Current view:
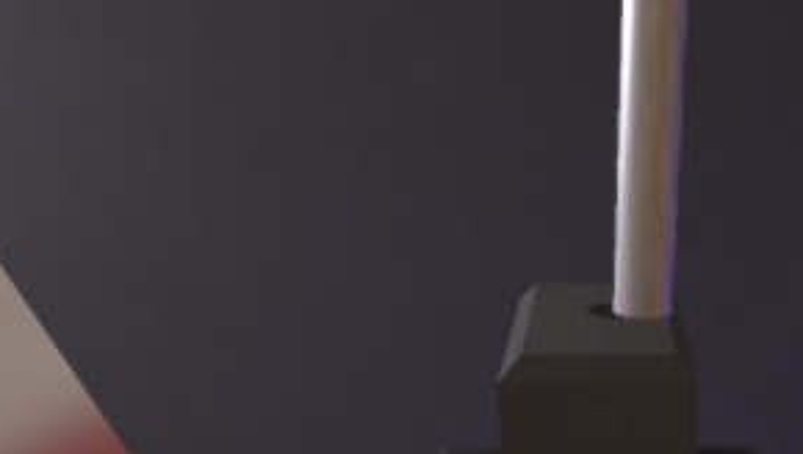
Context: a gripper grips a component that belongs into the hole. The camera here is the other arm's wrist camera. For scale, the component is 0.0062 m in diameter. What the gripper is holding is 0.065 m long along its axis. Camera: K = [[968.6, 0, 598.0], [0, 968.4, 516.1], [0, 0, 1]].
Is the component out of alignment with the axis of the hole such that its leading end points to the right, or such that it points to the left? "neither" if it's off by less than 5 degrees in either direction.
neither
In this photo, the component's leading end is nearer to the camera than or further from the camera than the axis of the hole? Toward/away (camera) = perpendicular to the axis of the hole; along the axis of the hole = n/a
nearer
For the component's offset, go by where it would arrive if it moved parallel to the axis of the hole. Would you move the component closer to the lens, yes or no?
No
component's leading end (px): [642, 311]
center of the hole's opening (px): [616, 310]
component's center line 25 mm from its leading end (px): [653, 55]
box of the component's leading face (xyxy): [613, 304, 671, 318]
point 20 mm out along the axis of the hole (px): [617, 138]
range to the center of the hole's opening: 12.4 cm
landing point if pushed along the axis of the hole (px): [641, 348]
